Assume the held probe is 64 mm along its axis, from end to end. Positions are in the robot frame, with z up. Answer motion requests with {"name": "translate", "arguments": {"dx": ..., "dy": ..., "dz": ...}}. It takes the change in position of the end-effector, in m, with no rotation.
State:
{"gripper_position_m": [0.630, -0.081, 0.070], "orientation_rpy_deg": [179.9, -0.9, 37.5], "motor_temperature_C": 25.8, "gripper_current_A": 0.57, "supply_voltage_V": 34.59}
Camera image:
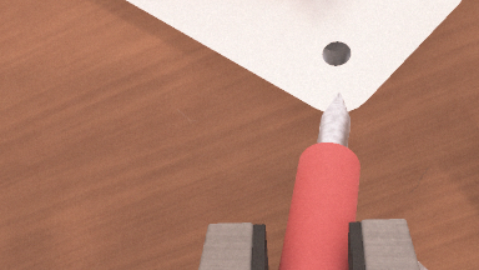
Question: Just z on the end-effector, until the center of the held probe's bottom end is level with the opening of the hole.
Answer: {"name": "translate", "arguments": {"dx": 0.000, "dy": 0.000, "dz": -0.014}}

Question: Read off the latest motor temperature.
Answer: 25.8 C
